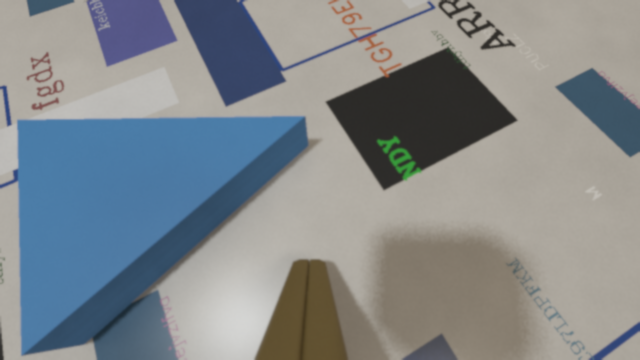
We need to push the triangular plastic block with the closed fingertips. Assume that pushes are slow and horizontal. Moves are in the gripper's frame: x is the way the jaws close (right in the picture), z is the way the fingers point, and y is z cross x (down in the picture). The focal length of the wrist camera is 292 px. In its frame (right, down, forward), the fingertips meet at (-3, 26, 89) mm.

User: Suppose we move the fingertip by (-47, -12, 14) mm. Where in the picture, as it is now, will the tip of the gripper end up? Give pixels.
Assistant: (170, 206)

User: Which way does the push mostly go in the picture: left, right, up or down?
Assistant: left

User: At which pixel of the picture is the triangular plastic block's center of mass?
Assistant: (142, 192)

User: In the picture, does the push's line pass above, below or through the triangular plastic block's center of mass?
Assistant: Through it

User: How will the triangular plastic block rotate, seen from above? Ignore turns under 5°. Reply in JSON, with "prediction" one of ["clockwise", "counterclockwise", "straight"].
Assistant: {"prediction": "straight"}
